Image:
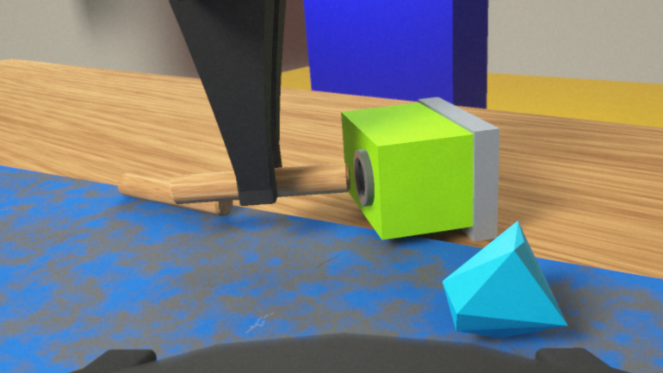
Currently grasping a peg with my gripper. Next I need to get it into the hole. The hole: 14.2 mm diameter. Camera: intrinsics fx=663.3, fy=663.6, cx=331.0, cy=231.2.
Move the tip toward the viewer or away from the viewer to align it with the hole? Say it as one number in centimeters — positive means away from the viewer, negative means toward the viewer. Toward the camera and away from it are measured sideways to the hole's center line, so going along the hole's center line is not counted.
-0.16
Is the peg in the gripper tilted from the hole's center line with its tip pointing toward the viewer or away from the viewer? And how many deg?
toward, 14°
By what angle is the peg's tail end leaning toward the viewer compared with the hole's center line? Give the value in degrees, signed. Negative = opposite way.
-14
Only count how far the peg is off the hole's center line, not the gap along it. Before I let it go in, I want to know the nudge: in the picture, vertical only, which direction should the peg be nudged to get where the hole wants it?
Down
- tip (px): (349, 177)
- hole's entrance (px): (359, 178)
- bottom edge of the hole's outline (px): (362, 196)
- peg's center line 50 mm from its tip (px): (222, 186)
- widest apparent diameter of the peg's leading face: 23 px
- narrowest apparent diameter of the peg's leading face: 1 px
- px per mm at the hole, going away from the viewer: 0.5
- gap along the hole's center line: 0.36 cm
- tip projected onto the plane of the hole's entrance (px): (358, 176)
